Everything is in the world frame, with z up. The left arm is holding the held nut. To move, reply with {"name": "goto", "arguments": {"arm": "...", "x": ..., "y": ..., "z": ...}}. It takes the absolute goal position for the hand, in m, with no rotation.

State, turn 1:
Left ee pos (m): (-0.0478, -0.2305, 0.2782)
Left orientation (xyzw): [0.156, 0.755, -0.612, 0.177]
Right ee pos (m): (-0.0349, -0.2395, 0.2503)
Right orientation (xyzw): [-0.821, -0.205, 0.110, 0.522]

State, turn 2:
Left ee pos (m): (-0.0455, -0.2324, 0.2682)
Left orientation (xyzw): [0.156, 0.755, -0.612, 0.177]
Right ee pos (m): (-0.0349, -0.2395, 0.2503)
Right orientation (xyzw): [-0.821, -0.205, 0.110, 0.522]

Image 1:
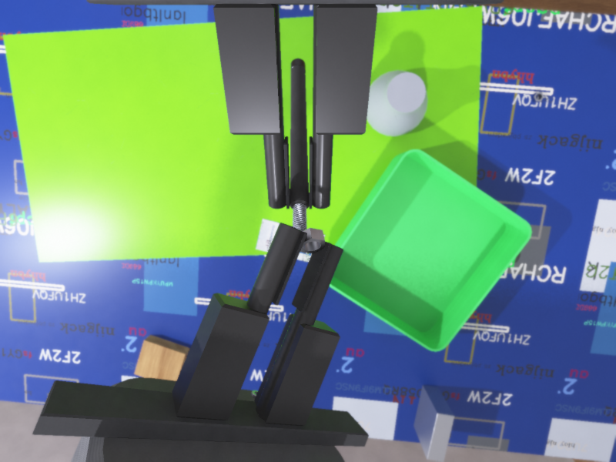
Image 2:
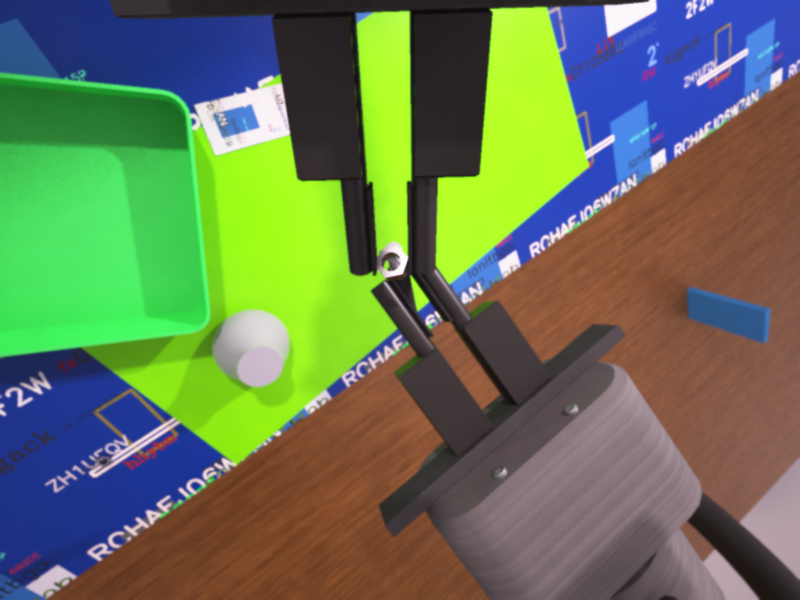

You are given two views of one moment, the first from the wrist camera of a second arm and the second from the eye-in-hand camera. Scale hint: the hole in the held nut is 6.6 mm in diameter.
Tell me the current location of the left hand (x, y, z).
(-0.0455, -0.2324, 0.2682)
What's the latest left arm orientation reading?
[0.156, 0.755, -0.612, 0.177]
